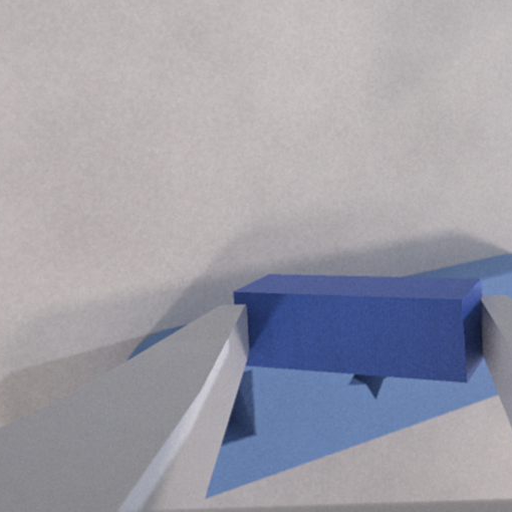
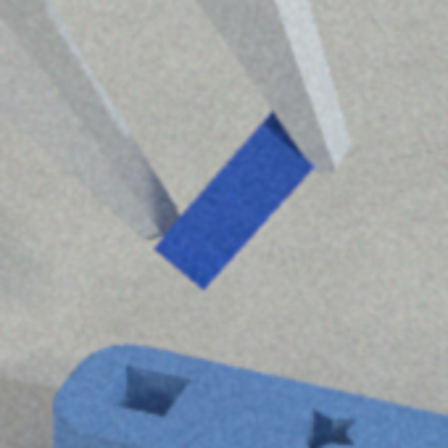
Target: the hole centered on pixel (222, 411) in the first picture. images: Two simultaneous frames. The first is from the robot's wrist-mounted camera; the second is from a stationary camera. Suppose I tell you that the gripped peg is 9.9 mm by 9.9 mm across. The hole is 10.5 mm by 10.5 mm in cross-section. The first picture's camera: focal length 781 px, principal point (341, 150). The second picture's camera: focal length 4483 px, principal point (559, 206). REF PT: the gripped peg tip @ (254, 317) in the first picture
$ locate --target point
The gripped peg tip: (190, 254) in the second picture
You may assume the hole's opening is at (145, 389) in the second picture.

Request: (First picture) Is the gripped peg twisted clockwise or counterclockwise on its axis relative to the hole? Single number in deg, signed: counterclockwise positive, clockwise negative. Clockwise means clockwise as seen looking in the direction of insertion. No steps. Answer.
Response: 0
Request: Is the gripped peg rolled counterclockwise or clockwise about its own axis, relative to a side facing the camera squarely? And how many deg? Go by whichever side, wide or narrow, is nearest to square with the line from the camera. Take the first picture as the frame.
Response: counterclockwise, 18°
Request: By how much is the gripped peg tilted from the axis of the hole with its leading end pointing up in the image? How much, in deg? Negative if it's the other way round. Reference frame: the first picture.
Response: -4
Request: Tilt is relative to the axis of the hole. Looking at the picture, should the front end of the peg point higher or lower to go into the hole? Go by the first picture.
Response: higher
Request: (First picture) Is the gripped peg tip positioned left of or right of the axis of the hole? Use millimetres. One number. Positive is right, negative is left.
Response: -1
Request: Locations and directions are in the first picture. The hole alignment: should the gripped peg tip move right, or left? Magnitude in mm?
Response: right, 1 mm
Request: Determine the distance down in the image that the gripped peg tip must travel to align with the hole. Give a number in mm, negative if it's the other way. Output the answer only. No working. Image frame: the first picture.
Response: 18
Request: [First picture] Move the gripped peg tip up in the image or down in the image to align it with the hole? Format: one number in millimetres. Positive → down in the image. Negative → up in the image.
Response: 18
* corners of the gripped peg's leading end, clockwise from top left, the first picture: (233, 291), (268, 274), (274, 341), (239, 365)
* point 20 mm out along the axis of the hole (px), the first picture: (285, 460)
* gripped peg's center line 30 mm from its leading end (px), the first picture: (468, 328)
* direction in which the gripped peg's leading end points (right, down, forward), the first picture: [-0.92, 0.04, 0.40]
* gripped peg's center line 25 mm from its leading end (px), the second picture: (279, 154)
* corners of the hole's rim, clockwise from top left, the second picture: (126, 363), (191, 378), (163, 416), (98, 400)
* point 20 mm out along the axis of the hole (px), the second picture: (143, 278)
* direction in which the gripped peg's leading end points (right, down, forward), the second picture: [-0.57, 0.60, 0.56]
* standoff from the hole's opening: 13 mm
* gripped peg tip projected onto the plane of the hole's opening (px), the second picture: (191, 327)
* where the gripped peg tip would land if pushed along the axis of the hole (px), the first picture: (215, 298)
